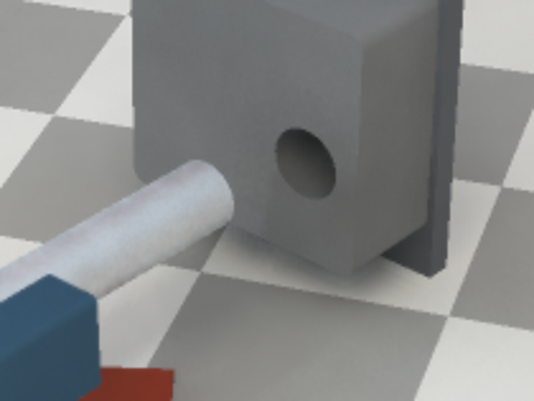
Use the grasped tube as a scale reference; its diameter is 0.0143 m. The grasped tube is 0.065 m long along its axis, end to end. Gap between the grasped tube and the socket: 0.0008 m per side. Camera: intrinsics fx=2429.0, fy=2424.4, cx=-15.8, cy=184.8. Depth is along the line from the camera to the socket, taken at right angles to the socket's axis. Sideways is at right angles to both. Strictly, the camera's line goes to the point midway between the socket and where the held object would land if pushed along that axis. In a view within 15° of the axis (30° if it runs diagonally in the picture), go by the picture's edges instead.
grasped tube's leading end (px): (206, 193)
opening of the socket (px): (305, 164)
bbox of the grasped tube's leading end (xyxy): [179, 160, 233, 226]
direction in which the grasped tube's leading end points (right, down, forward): [0.73, -0.39, 0.56]
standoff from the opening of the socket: 29.9 mm
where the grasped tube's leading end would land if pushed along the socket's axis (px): (303, 135)
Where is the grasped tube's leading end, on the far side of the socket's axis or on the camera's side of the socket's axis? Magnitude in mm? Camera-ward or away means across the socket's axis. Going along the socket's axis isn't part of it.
camera's side, 4.0 mm
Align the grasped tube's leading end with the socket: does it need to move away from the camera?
yes
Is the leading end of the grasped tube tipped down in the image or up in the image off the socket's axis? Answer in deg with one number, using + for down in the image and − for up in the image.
0.7
